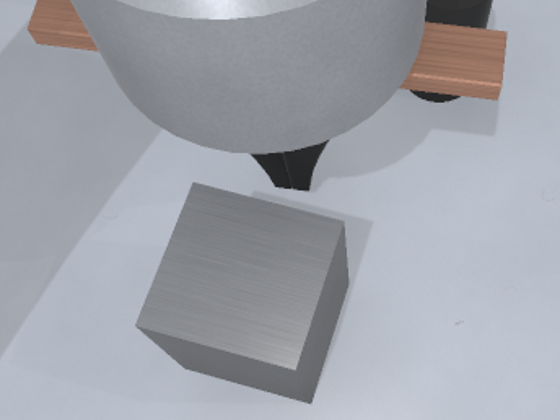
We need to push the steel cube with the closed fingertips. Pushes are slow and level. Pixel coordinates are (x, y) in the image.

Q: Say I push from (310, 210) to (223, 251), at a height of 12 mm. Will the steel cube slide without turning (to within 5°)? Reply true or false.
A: false
